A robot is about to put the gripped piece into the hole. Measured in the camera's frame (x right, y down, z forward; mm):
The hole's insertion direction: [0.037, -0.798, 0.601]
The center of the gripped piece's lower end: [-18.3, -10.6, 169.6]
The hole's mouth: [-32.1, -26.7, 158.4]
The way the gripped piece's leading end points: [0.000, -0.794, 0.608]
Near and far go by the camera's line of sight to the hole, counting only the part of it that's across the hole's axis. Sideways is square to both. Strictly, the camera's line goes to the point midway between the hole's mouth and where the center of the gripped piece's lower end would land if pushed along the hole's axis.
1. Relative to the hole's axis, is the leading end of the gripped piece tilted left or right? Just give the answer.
left
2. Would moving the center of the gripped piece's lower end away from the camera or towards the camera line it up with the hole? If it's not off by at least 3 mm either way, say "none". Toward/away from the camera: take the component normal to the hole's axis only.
towards
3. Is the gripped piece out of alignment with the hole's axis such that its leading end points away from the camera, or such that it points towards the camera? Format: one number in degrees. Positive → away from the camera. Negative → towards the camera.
+1
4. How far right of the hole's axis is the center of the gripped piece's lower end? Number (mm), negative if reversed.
+18.1
